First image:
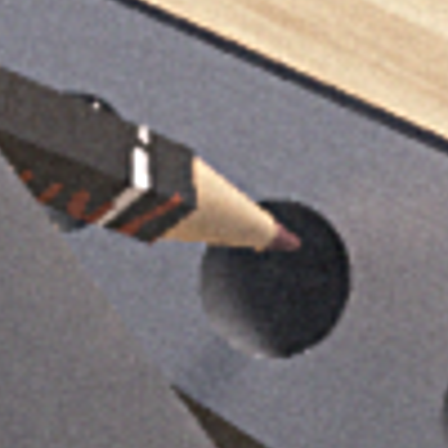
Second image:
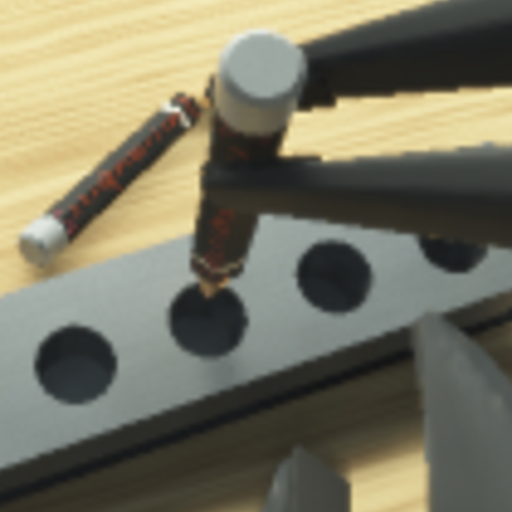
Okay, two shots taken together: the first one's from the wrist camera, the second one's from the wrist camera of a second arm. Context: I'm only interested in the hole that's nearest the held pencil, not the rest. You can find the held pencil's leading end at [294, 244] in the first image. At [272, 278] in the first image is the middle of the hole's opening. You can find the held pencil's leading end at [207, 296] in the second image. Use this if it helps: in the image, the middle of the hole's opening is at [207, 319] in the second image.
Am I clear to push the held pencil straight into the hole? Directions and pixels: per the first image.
Not yet. Tilt the held pencil's rear end 3° toward the viewer, pivoting on its leading end. Shift the held pencil 3.7 mm toward the bottom of the picture and 1.7 mm away from the viewer. Then slide it straight in.
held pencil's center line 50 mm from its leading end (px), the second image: [229, 203]
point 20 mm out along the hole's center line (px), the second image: [220, 286]
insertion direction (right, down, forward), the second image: [-0.15, 0.23, 0.96]
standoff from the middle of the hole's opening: 1.7 mm
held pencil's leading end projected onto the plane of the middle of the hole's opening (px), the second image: [206, 298]
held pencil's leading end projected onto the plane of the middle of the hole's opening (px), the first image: [303, 248]
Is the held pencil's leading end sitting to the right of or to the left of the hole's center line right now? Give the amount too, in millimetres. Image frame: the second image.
left, 1.5 mm
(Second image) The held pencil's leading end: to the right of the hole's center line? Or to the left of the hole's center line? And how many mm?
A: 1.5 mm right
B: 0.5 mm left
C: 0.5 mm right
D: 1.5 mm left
D
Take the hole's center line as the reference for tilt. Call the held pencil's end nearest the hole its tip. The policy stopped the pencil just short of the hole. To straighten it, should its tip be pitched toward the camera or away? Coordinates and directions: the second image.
Its tip should be pitched toward the camera.
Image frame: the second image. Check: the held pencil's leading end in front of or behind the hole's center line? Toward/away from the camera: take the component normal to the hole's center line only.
behind
